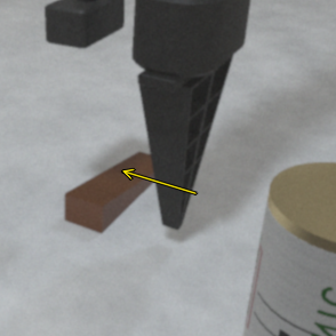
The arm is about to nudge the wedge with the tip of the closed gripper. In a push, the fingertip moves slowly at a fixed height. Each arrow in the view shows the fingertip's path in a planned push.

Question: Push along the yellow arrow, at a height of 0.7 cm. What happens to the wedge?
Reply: It slides, and turns counterclockwise by about 25° (seen from above).
